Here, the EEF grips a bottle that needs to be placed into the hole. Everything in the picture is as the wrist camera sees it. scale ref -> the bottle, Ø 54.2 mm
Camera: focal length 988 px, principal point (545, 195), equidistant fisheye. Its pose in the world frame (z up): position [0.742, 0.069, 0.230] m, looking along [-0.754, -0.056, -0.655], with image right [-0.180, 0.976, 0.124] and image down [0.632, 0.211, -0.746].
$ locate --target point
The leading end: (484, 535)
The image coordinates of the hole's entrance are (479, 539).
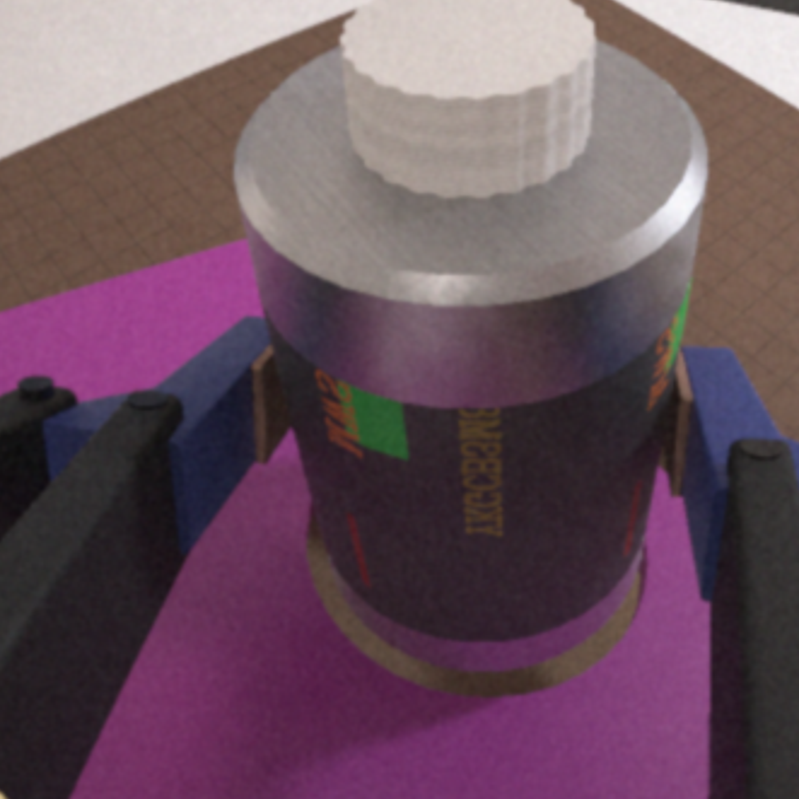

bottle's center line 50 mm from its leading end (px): (476, 339)
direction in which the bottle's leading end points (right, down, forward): [-0.02, 0.79, 0.62]
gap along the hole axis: 0.69 cm
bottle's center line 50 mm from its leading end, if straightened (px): (535, 346)
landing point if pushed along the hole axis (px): (479, 555)
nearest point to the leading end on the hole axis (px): (485, 519)

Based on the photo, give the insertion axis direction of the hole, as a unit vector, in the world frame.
[0.05, -0.05, -1.00]

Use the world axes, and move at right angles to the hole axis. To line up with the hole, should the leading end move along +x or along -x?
-x

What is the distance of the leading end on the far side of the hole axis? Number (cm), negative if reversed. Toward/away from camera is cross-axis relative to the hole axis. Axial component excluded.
-0.34

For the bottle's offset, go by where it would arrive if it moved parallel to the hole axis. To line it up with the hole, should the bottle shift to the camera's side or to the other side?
the other side

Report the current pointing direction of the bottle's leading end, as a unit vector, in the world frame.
[0.03, 0.11, -0.99]
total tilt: 9.3°
